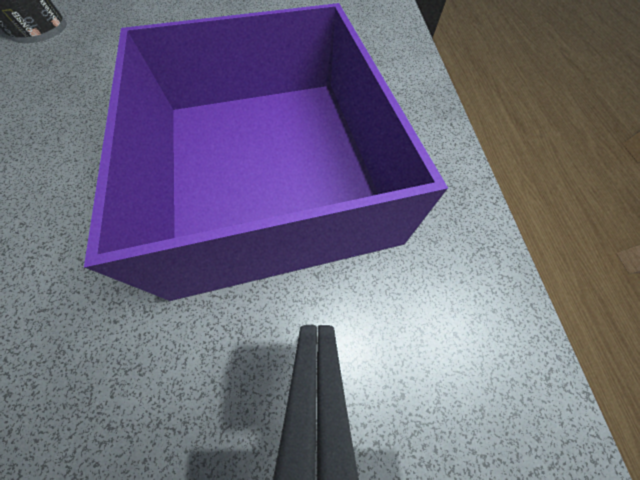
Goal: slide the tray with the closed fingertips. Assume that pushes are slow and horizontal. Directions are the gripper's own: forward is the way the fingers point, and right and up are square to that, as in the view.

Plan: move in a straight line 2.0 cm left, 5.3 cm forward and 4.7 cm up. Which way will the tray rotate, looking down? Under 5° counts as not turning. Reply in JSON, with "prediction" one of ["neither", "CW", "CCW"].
{"prediction": "neither"}
